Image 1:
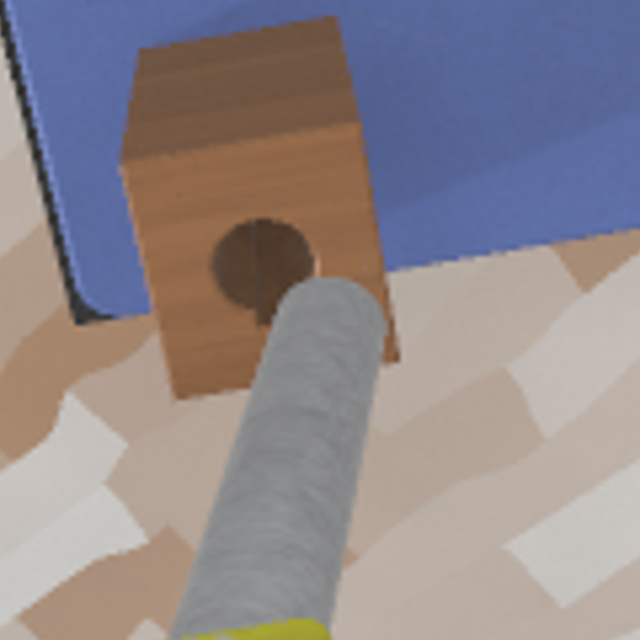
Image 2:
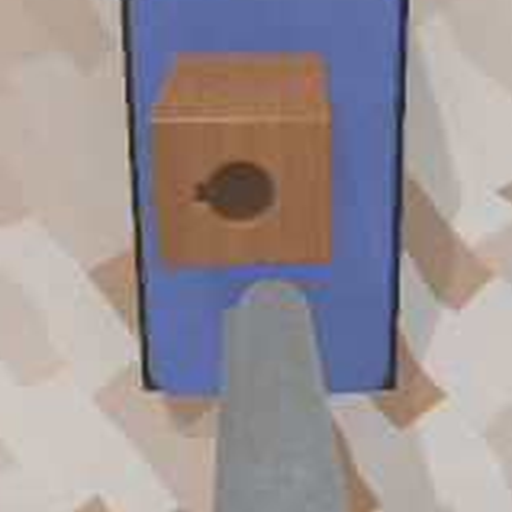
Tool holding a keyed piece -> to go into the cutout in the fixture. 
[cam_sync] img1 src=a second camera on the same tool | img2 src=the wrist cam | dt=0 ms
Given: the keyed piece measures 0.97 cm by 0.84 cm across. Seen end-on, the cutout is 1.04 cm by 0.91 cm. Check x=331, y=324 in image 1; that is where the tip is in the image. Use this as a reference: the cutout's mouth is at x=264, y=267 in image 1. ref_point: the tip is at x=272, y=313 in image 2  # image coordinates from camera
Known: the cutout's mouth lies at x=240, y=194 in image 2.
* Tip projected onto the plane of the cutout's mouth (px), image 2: x=273, y=231
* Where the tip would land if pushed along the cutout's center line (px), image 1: x=316, y=211
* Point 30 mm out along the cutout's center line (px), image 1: x=272, y=441
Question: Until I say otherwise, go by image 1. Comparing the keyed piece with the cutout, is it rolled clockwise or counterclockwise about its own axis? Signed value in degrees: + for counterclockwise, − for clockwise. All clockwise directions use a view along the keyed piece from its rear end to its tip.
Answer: 0
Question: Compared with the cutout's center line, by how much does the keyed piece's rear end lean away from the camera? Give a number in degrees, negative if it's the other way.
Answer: -1
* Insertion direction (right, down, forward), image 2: [0.00, -0.30, 0.95]
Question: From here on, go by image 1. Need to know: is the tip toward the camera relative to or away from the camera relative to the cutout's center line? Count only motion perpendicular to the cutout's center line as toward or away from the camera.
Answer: Toward
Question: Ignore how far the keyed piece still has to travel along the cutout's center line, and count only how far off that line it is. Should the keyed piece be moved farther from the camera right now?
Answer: Yes
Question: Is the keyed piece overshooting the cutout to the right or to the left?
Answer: right
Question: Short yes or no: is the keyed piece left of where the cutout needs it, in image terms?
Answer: No
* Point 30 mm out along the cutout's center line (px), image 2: x=228, y=305
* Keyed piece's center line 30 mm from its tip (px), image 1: x=273, y=548
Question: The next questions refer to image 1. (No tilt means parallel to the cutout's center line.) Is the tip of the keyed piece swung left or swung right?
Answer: It's swung right.
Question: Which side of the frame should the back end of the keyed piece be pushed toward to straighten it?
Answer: Right
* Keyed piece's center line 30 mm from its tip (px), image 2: x=283, y=438
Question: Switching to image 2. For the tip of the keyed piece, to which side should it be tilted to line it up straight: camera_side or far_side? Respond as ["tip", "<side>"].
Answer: ["tip", "camera_side"]
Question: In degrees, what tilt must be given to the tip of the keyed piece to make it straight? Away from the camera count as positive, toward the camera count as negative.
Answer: -10°
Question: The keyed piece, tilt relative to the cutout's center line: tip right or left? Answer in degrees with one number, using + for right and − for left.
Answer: -2
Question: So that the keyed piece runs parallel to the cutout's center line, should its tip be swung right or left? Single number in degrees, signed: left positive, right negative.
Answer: -2
